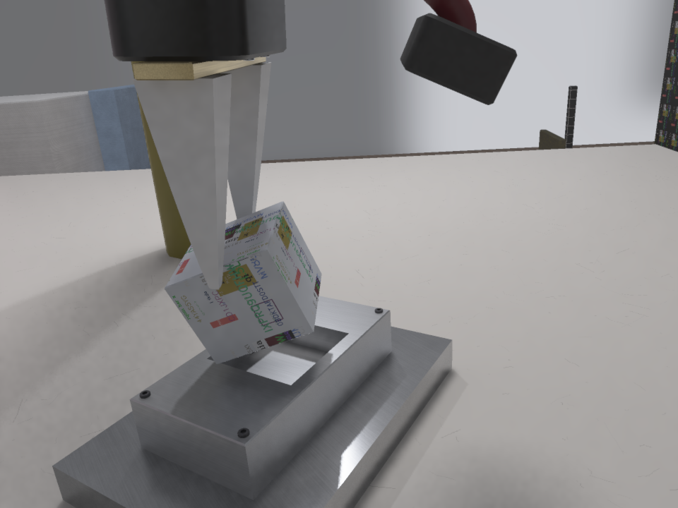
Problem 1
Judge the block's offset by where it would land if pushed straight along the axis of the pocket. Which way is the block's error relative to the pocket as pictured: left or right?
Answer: Left

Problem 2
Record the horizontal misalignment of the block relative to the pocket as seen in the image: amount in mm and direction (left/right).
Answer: 2.1 mm left

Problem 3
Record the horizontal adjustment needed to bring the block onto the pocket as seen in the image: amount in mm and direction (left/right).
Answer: 2.1 mm right

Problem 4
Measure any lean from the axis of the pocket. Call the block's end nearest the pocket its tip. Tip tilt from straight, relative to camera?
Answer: 3° away from the camera.

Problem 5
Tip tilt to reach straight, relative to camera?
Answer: 3° toward the camera.

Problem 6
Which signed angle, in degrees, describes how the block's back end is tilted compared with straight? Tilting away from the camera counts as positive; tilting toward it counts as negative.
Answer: -3°

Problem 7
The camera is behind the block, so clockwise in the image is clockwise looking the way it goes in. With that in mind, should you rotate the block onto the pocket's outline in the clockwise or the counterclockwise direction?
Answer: Rotate it in the clockwise direction.

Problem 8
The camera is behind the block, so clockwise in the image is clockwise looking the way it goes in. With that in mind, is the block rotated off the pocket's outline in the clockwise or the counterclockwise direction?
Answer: It's rotated off in the counterclockwise direction.

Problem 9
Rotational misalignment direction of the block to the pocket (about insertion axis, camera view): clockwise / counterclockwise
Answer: counterclockwise

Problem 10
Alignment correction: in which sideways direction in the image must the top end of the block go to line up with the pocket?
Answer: Right
